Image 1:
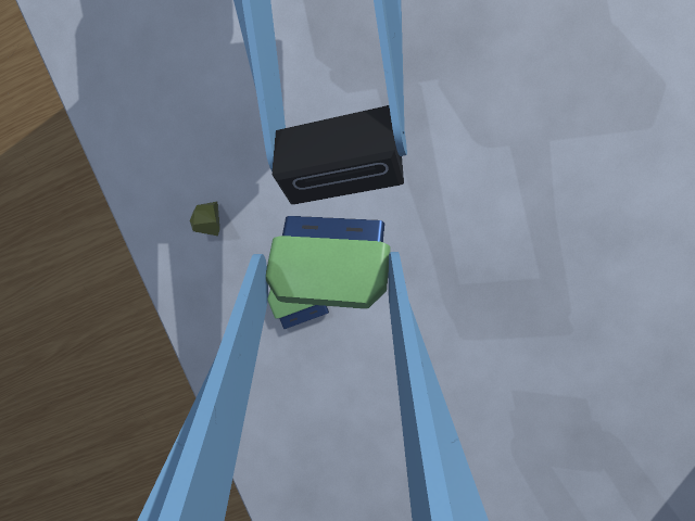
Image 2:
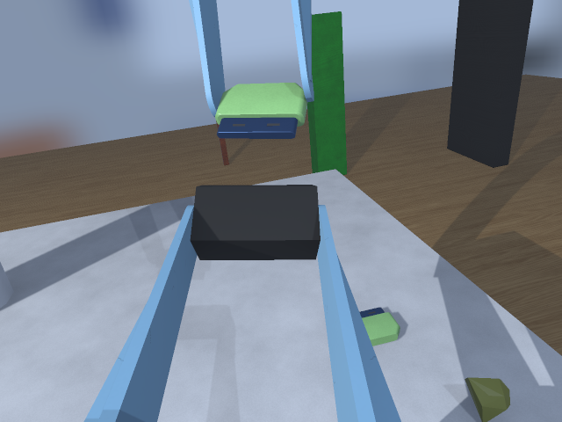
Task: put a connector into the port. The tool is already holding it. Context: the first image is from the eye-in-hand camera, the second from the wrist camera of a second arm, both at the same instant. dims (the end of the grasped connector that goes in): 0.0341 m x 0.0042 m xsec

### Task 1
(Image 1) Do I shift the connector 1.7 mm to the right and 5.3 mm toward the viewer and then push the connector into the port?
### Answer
No. That move goes the wrong way. Tilt the connector's back end 7° to the right and 7° toward the viewer, pivoting on its leading end. Roll it 9° anticlockwise, as seen from its back end. Move the connector 1.7 mm to the right and 5.3 mm away from the viewer. Then guide it straight in.
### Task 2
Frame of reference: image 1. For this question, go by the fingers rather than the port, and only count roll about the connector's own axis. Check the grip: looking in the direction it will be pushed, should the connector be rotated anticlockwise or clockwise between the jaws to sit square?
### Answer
It should be rotated clockwise between the jaws.
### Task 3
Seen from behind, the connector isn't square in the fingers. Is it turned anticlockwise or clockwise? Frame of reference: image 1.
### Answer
anticlockwise
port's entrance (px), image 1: (339, 176)
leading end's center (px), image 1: (334, 220)
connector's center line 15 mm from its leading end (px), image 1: (328, 260)
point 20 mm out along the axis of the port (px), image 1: (339, 220)
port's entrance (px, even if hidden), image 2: (254, 190)
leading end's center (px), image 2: (255, 135)
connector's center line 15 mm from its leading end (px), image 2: (261, 110)
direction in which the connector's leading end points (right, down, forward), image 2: [-0.15, 0.83, -0.53]
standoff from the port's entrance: 23.6 mm
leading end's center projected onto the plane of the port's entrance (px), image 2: (253, 183)
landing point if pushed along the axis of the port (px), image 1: (334, 166)
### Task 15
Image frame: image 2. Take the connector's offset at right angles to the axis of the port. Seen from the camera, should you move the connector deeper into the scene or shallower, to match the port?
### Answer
Deeper
